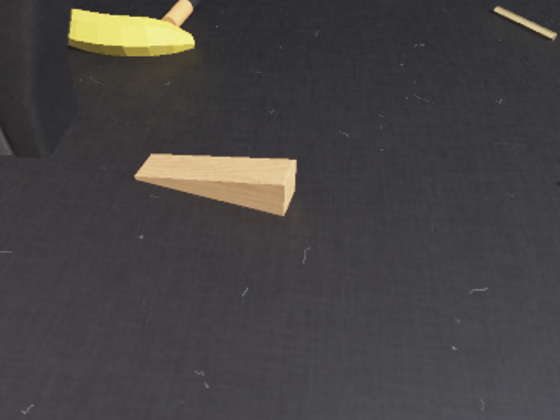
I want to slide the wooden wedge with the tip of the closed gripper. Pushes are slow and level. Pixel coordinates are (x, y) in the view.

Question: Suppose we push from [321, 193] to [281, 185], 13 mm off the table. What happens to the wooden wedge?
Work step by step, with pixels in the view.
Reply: In the view, it goes mostly left.
The center of mass is at [232, 179].
The push's line passes through the center of mass.
Pushing left, through the center of mass, slides it with almost no turn.
Answer: It slides along with almost no turn.
